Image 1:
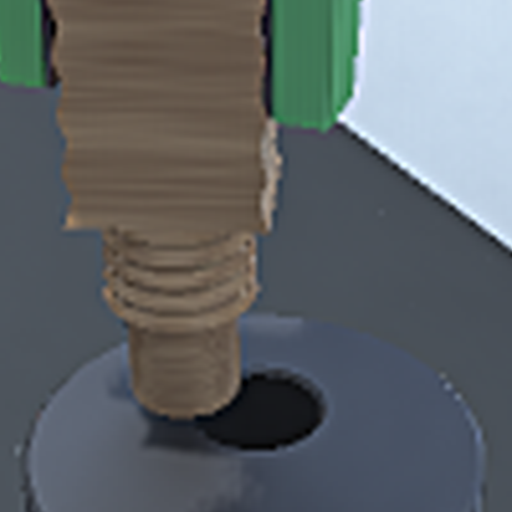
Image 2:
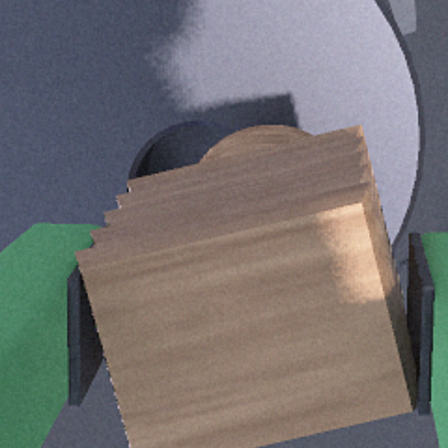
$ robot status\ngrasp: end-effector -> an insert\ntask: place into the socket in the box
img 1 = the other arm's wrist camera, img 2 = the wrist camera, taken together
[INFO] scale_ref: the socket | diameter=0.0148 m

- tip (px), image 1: (185, 384)
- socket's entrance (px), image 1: (258, 407)
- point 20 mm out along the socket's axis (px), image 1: (255, 262)
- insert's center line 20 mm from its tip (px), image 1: (179, 238)
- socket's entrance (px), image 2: (200, 192)
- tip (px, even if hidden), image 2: (276, 184)
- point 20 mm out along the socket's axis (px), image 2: (181, 235)
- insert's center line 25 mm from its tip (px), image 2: (266, 239)
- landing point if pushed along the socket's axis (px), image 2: (277, 180)
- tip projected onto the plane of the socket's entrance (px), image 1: (186, 400)

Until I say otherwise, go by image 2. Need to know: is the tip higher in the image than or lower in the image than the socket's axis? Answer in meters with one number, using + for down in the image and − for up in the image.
-0.001

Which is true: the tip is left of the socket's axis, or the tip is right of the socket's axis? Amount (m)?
0.009 m right

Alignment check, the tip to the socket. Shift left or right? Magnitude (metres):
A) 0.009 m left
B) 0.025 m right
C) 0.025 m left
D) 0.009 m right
A

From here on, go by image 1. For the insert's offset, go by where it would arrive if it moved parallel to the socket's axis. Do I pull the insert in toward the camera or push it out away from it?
Pull it in toward the camera, 2 mm.

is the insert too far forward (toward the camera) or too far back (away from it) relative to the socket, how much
too far back, 2 mm
